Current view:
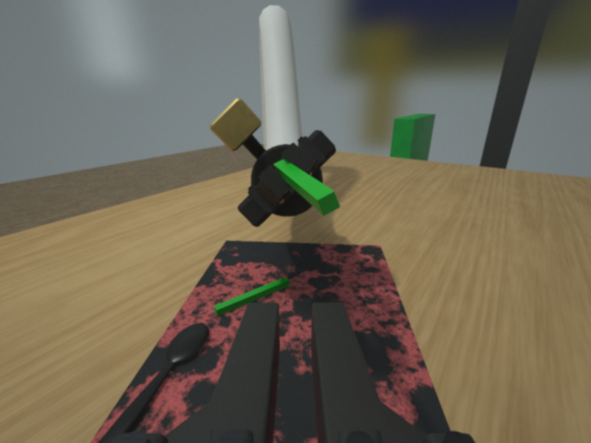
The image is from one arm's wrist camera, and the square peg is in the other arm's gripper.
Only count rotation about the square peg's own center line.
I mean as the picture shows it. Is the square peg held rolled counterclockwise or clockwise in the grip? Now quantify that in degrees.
clockwise, 18°

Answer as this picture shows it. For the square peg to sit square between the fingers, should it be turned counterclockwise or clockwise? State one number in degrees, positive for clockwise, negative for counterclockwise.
-18
